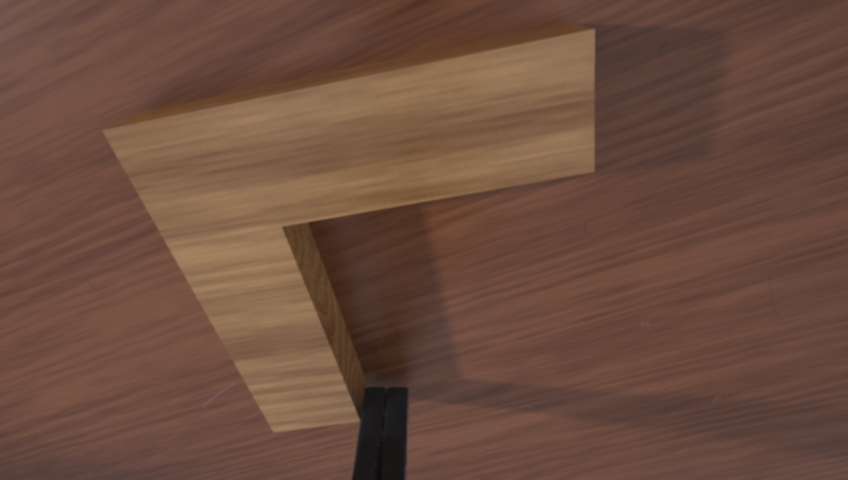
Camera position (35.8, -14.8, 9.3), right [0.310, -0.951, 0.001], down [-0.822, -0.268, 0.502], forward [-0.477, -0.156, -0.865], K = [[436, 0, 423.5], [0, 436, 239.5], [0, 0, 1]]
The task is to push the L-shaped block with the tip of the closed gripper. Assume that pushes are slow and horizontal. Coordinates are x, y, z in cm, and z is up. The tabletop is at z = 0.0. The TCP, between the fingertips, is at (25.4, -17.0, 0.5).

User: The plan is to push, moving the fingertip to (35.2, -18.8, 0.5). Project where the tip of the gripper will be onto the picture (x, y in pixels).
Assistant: (606, 95)

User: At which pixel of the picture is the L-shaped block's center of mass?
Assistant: (323, 228)

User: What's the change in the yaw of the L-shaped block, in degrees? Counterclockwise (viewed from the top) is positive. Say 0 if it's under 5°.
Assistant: 12
